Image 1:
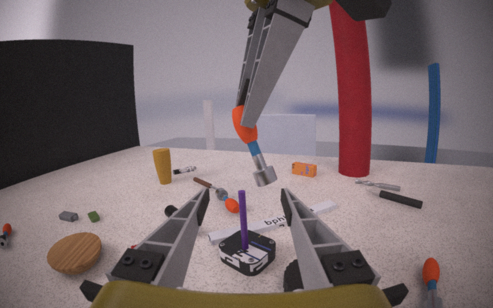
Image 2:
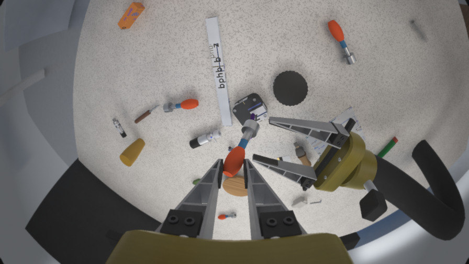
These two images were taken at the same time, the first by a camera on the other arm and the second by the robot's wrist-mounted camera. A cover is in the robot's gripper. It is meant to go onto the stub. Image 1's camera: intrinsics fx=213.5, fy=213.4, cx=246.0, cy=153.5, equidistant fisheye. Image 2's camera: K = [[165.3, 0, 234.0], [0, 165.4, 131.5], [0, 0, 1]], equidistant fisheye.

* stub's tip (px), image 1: (241, 191)
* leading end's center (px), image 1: (267, 182)
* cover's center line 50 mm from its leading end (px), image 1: (244, 124)
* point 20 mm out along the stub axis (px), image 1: (240, 167)
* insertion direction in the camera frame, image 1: [0.05, 0.97, 0.24]
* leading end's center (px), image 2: (252, 125)
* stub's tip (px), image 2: (249, 137)
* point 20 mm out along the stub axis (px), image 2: (248, 147)
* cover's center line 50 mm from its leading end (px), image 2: (234, 161)
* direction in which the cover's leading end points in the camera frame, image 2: [0.41, -0.71, 0.57]
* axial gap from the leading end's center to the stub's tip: 0.53 cm
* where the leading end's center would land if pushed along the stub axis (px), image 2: (252, 122)
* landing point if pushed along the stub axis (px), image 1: (267, 188)
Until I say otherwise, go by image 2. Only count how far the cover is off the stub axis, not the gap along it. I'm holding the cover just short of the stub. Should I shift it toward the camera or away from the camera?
I should shift it away from the camera.
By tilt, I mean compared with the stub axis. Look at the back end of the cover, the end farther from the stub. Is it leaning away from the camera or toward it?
Away
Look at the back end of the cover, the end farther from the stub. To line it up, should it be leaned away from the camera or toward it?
Toward it
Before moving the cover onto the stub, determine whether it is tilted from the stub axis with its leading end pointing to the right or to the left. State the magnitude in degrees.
right, 14°
